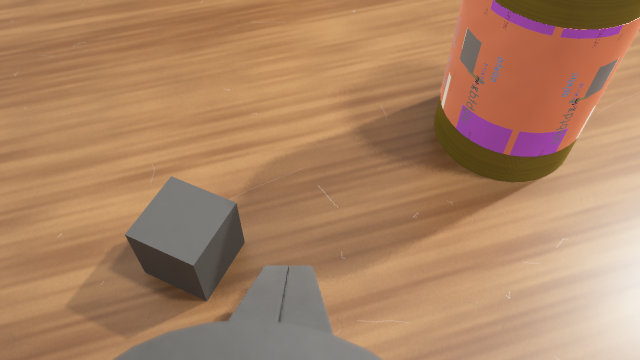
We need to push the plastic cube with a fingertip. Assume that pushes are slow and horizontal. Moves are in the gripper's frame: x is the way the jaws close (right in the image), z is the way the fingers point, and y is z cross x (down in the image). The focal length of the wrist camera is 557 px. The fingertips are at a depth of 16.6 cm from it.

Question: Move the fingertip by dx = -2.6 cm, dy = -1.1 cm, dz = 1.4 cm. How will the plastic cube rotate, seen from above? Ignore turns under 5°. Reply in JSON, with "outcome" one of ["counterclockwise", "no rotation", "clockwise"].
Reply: {"outcome": "counterclockwise"}

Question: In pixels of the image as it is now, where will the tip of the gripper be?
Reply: [209, 219]

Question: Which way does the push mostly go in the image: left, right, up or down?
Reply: left
